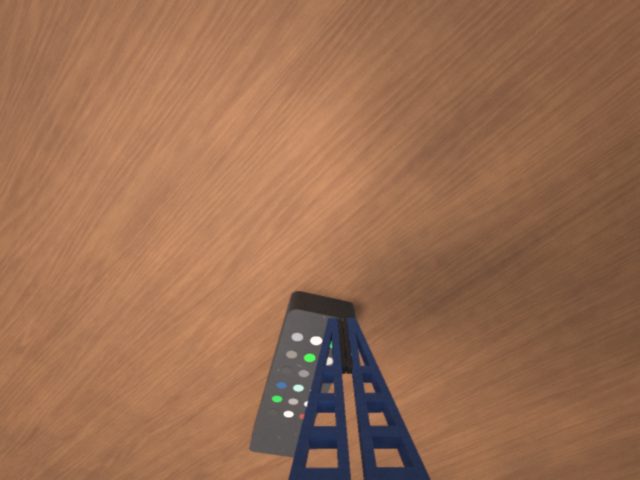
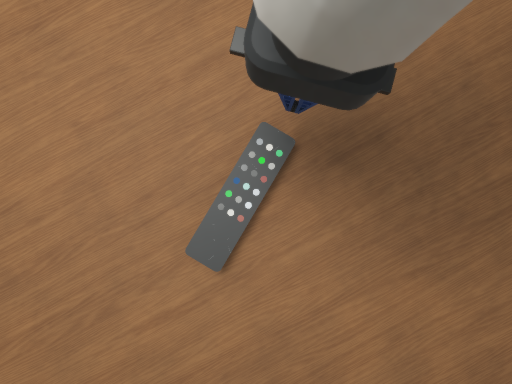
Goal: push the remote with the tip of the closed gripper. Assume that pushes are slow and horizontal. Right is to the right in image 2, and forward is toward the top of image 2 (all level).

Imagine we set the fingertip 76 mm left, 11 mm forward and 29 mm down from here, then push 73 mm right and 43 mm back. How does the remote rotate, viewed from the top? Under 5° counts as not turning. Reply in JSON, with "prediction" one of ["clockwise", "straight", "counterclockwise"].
{"prediction": "clockwise"}
